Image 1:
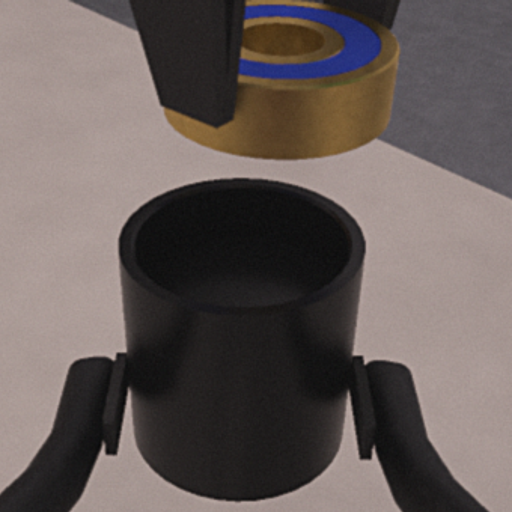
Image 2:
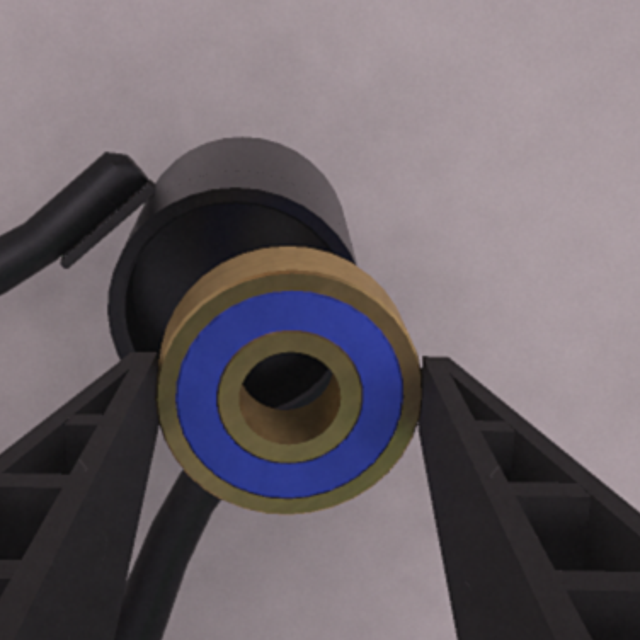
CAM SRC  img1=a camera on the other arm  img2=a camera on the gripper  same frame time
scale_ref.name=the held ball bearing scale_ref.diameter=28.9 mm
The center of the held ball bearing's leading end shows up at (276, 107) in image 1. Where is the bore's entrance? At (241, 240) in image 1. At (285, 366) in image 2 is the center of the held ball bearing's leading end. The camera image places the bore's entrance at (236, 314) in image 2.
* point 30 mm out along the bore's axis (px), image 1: (245, 19)
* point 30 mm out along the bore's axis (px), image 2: (227, 414)
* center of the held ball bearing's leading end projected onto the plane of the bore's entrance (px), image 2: (283, 315)
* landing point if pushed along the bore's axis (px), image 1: (271, 222)

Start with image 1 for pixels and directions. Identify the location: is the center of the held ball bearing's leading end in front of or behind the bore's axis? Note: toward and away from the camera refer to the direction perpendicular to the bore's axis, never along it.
behind

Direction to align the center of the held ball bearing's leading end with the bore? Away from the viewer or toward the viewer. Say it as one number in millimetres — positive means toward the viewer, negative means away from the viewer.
+4.7

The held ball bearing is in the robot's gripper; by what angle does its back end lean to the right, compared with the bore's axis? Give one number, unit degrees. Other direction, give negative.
+1.3

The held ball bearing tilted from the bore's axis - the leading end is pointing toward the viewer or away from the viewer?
toward

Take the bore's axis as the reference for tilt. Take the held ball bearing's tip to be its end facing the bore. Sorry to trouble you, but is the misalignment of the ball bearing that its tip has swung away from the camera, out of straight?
No
